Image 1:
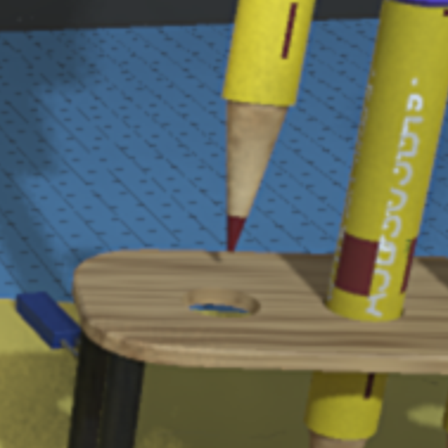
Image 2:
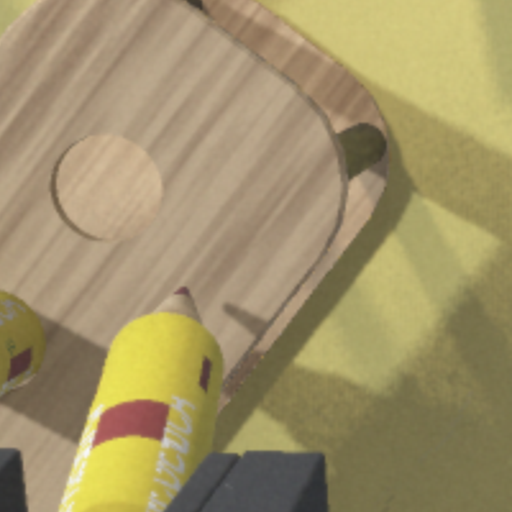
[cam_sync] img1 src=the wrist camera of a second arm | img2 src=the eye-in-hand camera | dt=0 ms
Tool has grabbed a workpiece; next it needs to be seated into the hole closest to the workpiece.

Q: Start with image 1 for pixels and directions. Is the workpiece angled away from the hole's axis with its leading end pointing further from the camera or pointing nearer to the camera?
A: nearer

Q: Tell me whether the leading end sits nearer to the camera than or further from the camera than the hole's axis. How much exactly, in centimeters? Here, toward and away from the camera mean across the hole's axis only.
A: 1.2 cm further

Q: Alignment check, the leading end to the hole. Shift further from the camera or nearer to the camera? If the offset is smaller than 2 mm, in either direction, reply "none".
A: nearer

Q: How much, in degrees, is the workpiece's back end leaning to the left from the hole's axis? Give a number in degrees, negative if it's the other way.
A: -1.4

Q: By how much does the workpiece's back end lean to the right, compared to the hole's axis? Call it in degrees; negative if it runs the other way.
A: 1.4

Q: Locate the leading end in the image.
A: (230, 251)

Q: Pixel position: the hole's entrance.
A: (221, 302)

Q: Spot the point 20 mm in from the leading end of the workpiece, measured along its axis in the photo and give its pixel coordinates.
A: (256, 108)

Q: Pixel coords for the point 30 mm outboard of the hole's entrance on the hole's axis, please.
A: (255, 87)

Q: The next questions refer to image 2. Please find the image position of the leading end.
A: (183, 291)

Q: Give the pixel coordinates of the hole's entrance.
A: (106, 188)

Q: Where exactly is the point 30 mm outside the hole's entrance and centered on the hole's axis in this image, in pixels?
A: (21, 220)

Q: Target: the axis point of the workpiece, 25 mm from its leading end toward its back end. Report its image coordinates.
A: (162, 381)

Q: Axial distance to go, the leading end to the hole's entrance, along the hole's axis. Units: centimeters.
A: 0.3 cm

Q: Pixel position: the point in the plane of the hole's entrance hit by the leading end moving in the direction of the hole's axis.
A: (189, 287)

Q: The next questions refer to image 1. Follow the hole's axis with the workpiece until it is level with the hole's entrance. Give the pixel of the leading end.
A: (227, 271)

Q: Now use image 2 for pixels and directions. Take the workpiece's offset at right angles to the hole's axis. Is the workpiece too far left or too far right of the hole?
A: right

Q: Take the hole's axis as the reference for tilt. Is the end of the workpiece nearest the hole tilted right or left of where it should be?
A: left
